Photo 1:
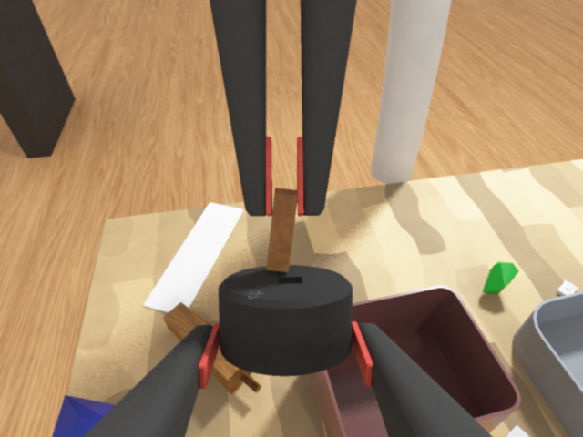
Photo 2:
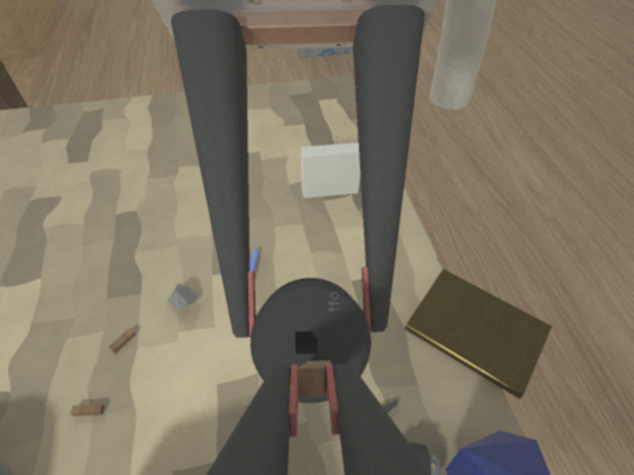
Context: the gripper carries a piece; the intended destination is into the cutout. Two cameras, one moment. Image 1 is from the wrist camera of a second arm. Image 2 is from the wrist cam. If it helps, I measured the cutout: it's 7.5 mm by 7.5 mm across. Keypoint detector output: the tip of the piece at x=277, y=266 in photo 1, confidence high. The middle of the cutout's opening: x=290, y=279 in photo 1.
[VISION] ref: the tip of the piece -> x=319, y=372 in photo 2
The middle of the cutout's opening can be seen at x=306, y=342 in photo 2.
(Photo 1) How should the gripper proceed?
Tilt the piece's rear end 7° to the left and 11° away from the viewer, pivoting on its tip. Shift the piece 4.0 mm to the right and 9.5 mm toward the viewer. Then push it straight in.
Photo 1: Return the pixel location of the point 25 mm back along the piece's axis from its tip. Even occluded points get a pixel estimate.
x=286, y=193
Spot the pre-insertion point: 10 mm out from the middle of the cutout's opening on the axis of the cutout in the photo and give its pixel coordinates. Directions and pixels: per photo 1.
x=289, y=248
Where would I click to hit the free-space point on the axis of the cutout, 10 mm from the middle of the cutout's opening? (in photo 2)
x=306, y=349
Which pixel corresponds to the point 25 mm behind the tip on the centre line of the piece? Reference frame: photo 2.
x=310, y=381
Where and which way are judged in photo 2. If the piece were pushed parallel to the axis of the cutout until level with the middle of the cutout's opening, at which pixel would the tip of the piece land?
x=319, y=370
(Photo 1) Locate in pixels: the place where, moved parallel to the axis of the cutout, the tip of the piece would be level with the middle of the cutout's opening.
x=277, y=272
